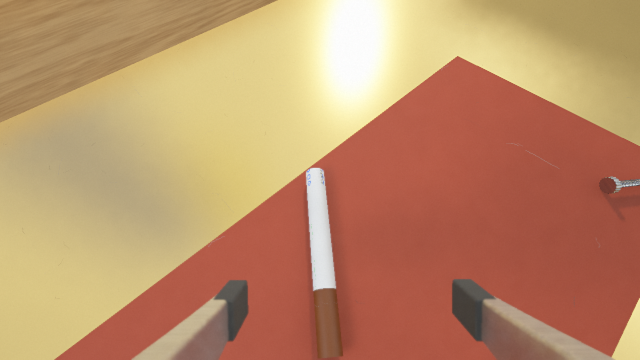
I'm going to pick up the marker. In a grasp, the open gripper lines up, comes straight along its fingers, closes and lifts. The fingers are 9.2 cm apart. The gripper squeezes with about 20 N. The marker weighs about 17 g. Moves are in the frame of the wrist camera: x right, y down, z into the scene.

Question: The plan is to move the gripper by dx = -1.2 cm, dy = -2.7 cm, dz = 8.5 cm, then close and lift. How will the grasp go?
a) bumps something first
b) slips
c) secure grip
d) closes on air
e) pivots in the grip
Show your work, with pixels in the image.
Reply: Open fingertips: (261, 214) and (382, 213)
Their height above the table: 2.3 cm
Way in: clear.
Between the pads: nothing. They close 0.5 cm short of it.
Answer: d

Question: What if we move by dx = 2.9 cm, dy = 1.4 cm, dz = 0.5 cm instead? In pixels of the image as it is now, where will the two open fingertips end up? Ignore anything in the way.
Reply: (311, 322) and (507, 322)

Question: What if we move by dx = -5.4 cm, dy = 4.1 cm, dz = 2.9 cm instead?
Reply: (164, 348) and (328, 348)
